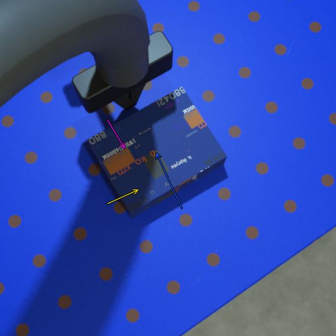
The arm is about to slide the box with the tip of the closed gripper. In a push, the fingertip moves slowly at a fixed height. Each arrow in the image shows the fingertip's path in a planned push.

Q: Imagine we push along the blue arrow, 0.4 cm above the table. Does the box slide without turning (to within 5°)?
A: Yes

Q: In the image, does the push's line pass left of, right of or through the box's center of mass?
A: Through it

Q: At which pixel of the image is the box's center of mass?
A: (157, 152)

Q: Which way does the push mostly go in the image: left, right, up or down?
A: up

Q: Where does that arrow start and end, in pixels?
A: From (181, 208) to (156, 153)
